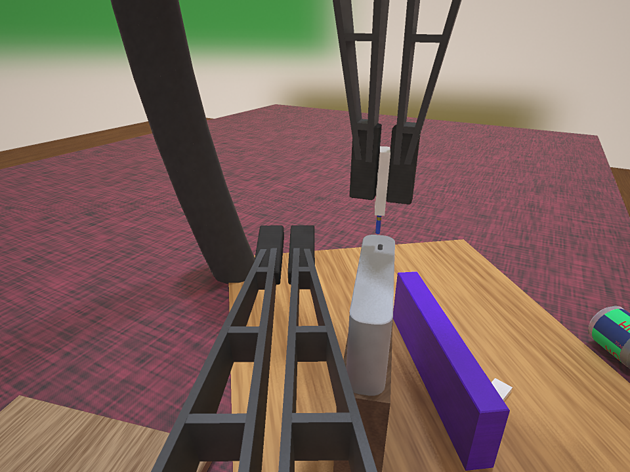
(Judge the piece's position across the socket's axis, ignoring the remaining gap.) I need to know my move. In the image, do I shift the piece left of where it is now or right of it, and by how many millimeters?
Right of it, 1.6 mm
